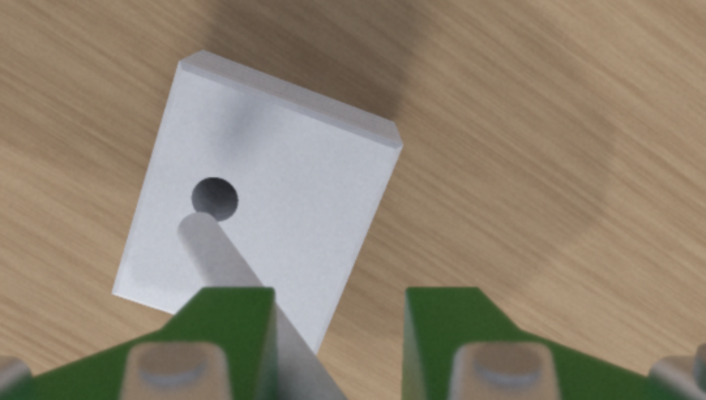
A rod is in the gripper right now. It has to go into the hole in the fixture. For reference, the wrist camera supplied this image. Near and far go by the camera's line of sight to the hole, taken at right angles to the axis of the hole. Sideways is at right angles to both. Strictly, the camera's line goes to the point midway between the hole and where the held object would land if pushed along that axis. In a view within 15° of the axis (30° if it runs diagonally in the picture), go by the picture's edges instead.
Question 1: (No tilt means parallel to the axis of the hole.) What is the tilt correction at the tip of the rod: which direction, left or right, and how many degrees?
Right, 23°
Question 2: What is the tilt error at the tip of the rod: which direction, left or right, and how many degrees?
Left, 23°
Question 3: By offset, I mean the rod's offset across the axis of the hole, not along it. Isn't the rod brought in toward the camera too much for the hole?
No
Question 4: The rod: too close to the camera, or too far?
Too far
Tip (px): (197, 231)
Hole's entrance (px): (214, 199)
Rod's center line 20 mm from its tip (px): (235, 289)
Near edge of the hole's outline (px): (226, 180)
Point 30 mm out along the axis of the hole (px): (173, 270)
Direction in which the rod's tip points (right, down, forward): [-0.41, -0.37, 0.83]
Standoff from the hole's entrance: 9 mm
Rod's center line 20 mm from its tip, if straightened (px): (166, 285)
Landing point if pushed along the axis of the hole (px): (209, 212)
